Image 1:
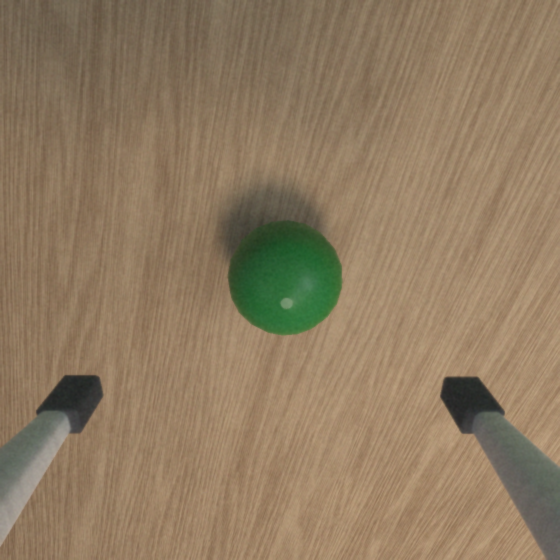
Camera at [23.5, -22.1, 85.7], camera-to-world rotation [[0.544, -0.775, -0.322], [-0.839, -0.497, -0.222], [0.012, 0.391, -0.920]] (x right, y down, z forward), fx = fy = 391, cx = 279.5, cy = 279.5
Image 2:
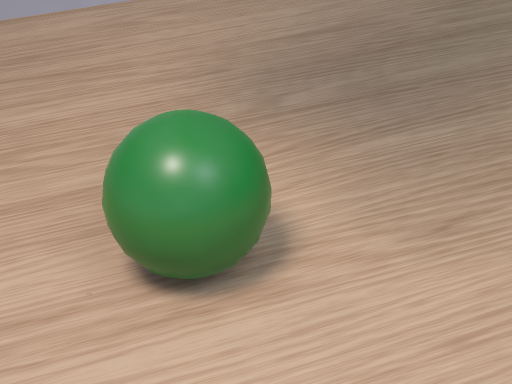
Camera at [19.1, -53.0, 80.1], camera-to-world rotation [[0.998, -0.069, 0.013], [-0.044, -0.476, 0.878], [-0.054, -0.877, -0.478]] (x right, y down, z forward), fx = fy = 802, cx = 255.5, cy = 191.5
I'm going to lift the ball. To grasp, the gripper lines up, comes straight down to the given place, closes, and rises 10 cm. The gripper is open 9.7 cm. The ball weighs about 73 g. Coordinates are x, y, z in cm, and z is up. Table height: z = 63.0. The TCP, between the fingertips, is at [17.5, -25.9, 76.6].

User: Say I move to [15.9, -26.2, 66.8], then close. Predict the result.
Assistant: It's held firmly, and lifts cleanly.

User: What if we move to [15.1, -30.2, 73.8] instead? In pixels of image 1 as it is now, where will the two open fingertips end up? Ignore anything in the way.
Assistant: [210, 430] and [454, 430]

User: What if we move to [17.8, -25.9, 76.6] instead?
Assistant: [107, 377] and [449, 378]

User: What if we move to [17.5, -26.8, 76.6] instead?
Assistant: [131, 397] and [464, 398]
